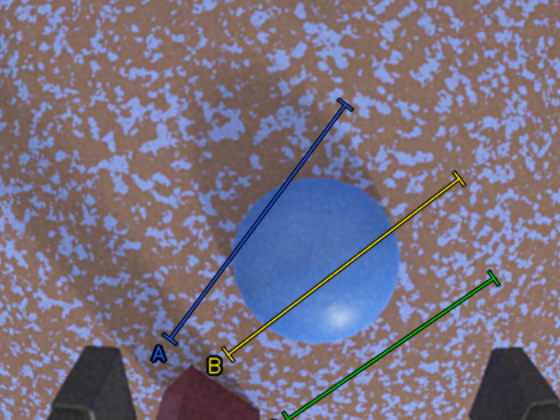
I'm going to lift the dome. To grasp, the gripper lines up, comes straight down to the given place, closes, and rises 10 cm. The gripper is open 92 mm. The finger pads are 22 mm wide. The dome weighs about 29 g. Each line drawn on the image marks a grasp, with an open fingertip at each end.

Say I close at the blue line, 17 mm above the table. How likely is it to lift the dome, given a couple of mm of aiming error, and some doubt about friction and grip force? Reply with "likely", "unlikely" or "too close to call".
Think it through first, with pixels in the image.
Open fingertips: [170, 339] and [345, 104]
Way in: clear.
The fingers overlap it by 6 mm from their tips.
They meet a corner or a slope.
That's too steep for friction to hold.
Answer: unlikely
